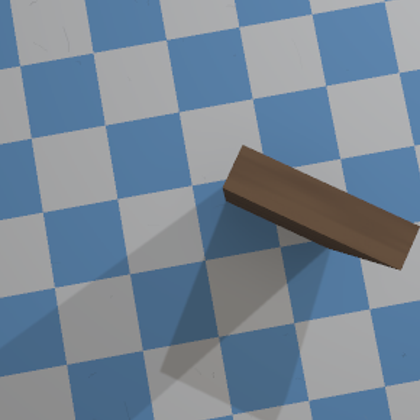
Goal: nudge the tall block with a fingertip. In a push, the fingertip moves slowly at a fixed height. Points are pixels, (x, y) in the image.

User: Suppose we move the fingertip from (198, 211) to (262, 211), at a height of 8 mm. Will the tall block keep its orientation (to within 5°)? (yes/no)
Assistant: no
